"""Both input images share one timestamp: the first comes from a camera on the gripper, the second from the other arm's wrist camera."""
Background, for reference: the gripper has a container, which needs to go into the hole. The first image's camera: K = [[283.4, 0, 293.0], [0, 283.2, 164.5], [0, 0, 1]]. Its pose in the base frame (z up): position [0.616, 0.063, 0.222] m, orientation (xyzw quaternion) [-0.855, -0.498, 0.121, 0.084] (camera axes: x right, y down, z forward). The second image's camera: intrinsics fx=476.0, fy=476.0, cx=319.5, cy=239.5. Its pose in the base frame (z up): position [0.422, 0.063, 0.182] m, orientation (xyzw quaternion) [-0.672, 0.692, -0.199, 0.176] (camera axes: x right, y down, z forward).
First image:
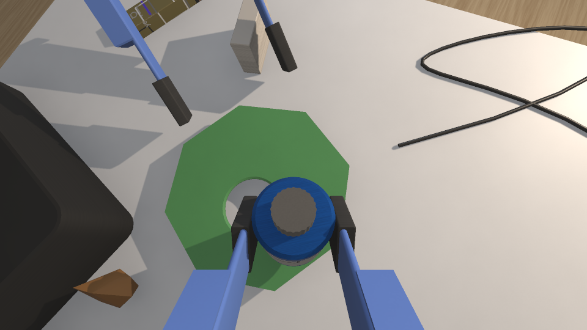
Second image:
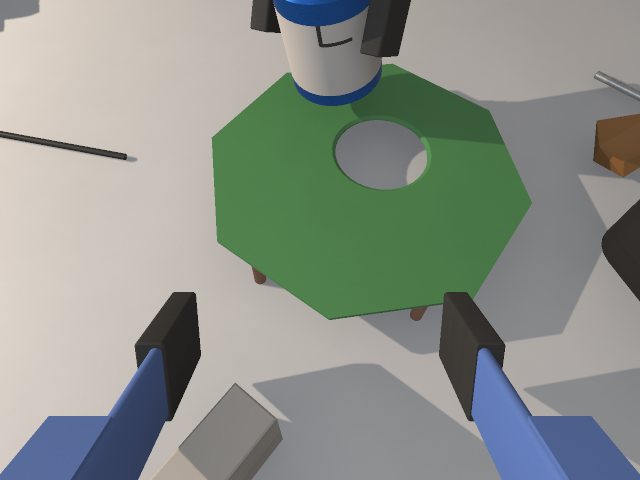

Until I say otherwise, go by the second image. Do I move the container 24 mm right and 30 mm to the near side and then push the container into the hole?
No. Tilt the container's tail end 9° right and 5° to the far side, pivoting on its leading end. Then make that move, and push it straight in.

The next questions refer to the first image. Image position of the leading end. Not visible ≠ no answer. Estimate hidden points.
(293,233)

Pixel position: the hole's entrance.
(252,206)

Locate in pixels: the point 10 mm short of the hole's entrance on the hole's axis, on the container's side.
(248,204)

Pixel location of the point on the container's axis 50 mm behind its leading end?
(293,217)

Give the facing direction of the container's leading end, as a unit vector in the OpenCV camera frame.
[0.00, 0.39, 0.92]

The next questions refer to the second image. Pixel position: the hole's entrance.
(381,151)

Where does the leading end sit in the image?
(337,75)

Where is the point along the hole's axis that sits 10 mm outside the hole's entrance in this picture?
(384,135)

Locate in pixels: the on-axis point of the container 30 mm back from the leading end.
(329,19)

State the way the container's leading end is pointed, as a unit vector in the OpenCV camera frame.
[0.14, 0.45, 0.88]

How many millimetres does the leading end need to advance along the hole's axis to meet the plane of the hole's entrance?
15 mm

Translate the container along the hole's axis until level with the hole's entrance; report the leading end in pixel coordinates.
(336,99)

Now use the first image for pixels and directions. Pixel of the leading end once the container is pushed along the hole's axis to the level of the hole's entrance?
(296,234)

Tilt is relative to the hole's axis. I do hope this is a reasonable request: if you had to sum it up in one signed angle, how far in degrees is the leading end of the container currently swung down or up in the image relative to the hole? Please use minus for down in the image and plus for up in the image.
-7°

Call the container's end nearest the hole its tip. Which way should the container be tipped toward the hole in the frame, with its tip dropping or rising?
rising
